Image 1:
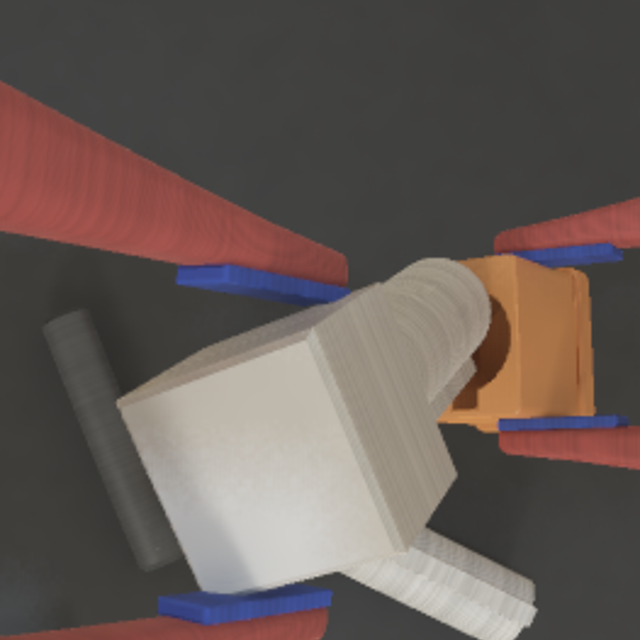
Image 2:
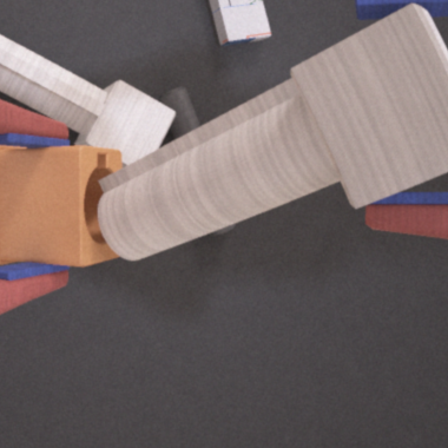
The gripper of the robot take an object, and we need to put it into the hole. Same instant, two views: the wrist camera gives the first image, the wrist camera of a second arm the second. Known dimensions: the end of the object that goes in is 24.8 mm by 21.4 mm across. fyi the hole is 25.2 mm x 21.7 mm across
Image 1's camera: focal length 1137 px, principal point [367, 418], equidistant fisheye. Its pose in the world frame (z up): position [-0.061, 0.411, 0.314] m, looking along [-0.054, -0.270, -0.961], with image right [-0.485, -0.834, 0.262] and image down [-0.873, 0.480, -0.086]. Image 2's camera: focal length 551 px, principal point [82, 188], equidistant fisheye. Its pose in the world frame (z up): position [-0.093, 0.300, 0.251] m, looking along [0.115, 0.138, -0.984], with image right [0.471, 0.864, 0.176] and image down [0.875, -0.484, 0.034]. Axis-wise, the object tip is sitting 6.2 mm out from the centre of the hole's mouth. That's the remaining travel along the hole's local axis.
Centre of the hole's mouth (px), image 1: [462, 338]
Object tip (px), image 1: [438, 310]
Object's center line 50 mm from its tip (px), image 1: [362, 378]
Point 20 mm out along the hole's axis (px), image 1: [408, 328]
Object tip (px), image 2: [125, 223]
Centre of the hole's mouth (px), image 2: [103, 204]
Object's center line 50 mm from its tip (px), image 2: [278, 155]
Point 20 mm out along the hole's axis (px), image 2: [169, 205]
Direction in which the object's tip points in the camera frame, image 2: [-0.65, 0.35, 0.67]
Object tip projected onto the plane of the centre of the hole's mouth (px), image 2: [106, 223]
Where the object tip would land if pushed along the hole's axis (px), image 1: [454, 313]
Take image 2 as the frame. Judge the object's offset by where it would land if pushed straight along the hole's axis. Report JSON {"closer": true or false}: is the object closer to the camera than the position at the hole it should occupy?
{"closer": false}
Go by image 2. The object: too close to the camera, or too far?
Too far
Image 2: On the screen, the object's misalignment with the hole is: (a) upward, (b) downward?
(b) downward
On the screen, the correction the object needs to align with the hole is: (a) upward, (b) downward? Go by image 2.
(a) upward
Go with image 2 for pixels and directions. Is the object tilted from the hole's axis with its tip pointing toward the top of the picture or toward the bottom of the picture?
Down
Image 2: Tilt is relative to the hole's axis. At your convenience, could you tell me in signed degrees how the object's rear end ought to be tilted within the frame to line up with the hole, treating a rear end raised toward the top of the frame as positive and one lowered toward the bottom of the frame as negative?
-19°
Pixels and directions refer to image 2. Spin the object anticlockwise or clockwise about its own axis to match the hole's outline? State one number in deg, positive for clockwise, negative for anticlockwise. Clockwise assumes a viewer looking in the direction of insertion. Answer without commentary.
12
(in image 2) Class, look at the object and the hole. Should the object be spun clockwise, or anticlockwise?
clockwise
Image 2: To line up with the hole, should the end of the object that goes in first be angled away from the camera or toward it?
toward
